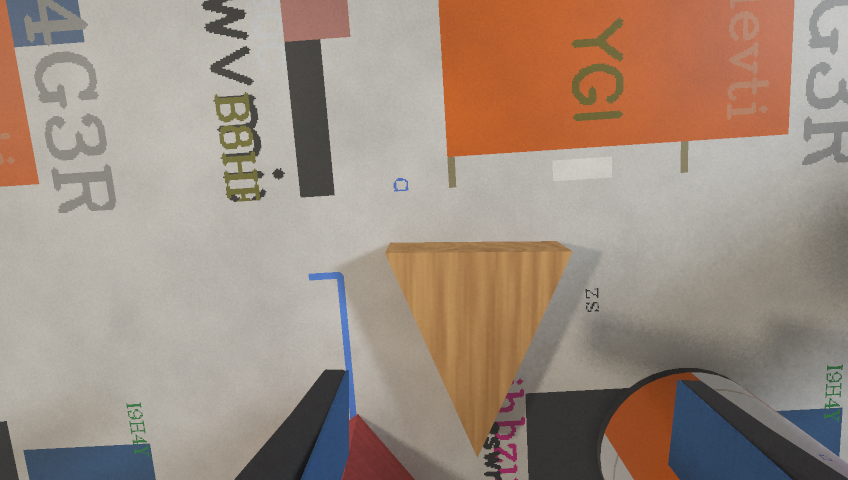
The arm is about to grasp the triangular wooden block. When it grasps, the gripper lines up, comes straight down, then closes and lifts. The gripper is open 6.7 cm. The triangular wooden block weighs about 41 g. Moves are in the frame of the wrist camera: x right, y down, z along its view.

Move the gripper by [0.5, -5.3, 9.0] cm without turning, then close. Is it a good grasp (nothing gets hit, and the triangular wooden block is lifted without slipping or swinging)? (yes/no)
no

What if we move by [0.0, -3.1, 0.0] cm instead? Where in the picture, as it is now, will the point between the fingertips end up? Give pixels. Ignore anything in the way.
[509, 269]

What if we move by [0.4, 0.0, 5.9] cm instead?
[491, 353]

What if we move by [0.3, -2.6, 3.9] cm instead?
[496, 279]
